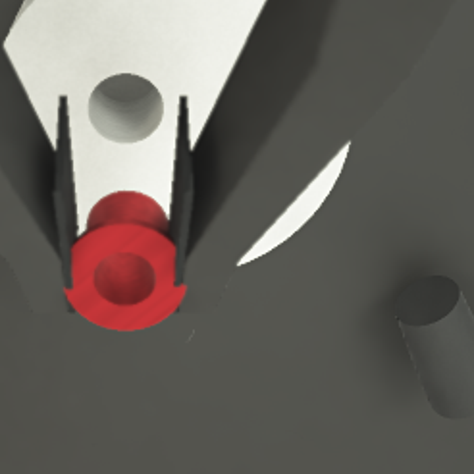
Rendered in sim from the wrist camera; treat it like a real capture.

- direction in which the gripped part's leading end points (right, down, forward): [0.03, -0.55, 0.83]
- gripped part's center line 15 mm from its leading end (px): (125, 271)

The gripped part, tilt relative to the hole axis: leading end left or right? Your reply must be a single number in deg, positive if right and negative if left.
1.7
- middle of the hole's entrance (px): (125, 109)

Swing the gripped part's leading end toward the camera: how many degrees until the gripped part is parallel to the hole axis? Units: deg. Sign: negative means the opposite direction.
2.1
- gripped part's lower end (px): (127, 227)
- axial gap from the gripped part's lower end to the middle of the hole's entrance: 28 mm
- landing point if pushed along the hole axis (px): (126, 159)

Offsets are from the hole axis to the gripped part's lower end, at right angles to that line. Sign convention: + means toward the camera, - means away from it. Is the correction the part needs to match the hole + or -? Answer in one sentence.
The correction is +.
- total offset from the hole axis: 11 mm
